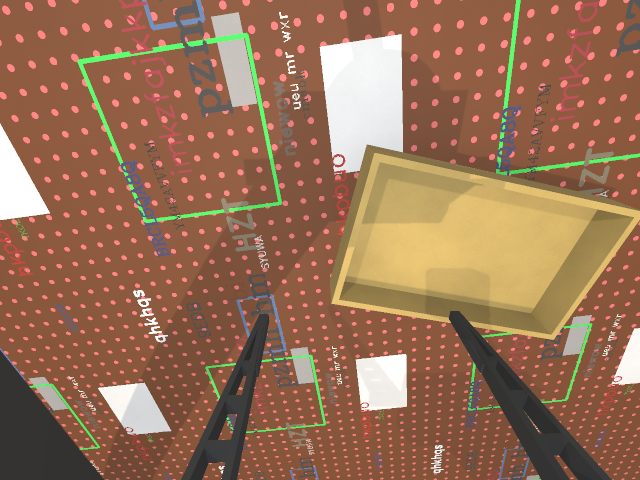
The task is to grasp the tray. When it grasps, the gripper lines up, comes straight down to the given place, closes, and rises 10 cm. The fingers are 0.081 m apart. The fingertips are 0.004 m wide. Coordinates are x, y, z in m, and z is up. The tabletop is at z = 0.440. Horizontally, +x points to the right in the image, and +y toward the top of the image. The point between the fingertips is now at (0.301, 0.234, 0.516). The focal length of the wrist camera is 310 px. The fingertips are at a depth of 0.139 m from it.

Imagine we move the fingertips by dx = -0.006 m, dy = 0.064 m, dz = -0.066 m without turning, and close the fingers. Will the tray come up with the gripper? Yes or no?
No
